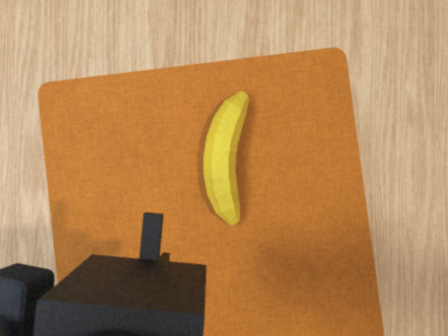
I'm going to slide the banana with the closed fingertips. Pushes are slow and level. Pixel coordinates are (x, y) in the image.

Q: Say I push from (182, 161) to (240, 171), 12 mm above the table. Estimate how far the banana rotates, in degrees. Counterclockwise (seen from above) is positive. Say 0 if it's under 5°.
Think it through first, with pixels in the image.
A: In the image, it goes mostly right.
The center of mass is at (224, 156).
The push's line passes below the center of mass.
Pushing right, below the center of mass, turns it counterclockwise.
Answer: 31
